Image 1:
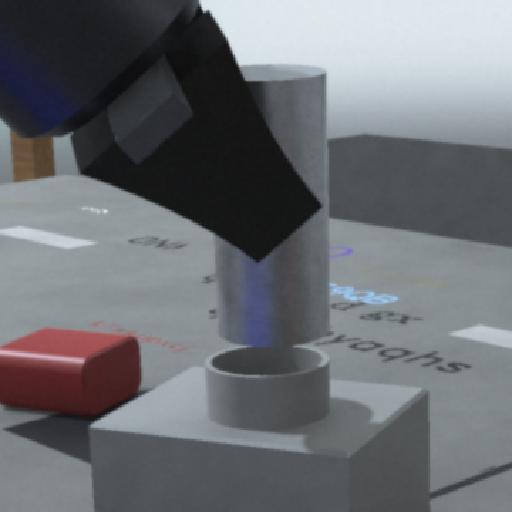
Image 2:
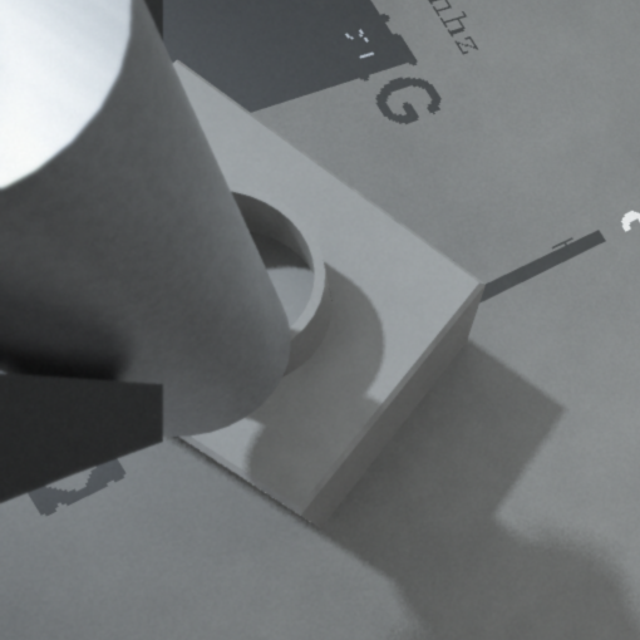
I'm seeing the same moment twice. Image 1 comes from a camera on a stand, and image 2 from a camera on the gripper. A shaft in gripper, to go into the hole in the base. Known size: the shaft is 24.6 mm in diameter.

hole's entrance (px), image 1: [266, 360]
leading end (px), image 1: [273, 330]
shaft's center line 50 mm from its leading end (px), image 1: [267, 100]
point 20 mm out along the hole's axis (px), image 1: [263, 274]
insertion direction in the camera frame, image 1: [0.03, 0.97, 0.26]
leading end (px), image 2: [182, 339]
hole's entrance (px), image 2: [218, 269]
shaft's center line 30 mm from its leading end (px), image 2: [72, 231]
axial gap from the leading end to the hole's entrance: 10.8 mm
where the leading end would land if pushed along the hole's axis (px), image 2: [205, 365]
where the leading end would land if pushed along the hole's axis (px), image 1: [275, 377]
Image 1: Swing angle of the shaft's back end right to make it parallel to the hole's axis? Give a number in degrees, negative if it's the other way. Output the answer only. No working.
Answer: 0
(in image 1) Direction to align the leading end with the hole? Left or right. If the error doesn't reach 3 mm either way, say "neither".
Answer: neither
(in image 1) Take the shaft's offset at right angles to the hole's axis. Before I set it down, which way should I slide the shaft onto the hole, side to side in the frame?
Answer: Left
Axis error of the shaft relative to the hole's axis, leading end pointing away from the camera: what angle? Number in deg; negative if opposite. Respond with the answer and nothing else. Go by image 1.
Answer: 3
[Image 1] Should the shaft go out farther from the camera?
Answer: Yes
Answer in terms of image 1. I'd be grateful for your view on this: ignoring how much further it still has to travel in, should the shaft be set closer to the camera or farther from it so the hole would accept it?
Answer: farther
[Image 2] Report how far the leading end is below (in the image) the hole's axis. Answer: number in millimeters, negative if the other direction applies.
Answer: 14.5
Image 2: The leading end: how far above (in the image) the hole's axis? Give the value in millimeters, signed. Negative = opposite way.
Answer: -14.5
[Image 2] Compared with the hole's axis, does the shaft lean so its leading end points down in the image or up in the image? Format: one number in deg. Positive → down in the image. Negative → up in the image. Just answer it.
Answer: -3
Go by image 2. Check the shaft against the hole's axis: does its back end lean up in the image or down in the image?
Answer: down
